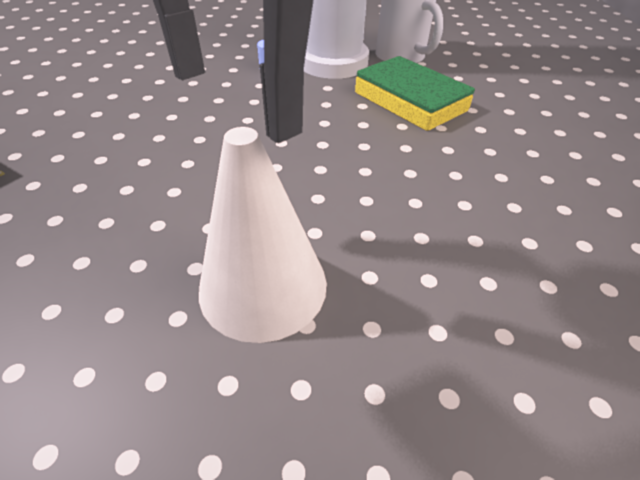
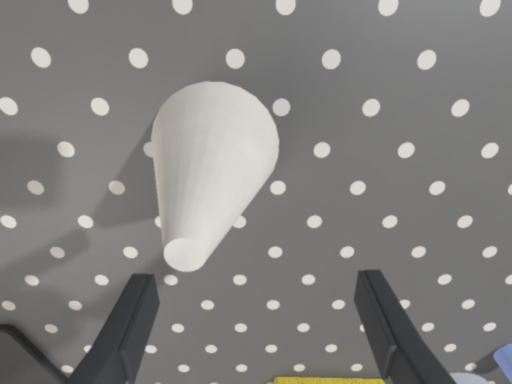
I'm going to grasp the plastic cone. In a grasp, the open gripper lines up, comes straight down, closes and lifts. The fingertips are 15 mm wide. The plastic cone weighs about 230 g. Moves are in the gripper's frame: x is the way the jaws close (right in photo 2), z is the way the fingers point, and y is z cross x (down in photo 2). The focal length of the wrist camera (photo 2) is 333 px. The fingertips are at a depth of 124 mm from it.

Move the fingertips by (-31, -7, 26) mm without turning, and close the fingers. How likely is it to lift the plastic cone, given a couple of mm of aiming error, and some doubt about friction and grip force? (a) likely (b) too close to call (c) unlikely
a

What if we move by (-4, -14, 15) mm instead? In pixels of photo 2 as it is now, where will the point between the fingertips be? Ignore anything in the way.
(245, 233)

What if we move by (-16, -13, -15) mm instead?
(204, 291)

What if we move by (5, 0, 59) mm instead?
(264, 207)

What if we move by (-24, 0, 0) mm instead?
(191, 288)

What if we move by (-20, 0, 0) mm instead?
(203, 287)

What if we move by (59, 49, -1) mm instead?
(392, 369)
